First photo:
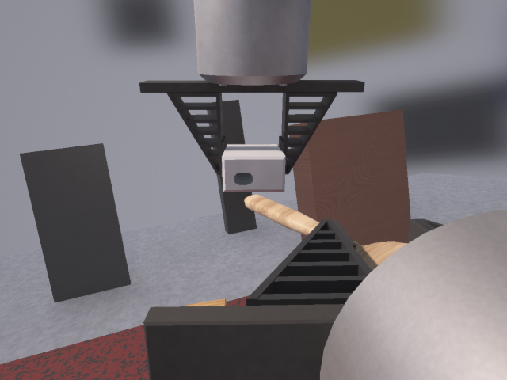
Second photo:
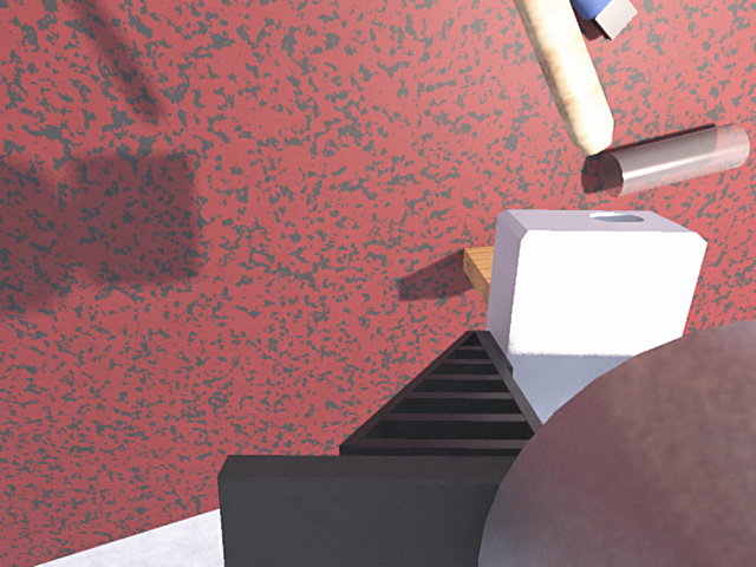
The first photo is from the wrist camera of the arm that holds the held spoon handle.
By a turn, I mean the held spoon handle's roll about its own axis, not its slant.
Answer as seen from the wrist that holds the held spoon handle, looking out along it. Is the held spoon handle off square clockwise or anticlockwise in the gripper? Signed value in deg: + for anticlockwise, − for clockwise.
16.3
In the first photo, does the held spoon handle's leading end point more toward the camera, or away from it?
away
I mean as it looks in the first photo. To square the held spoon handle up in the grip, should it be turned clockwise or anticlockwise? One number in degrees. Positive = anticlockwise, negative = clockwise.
-16.3
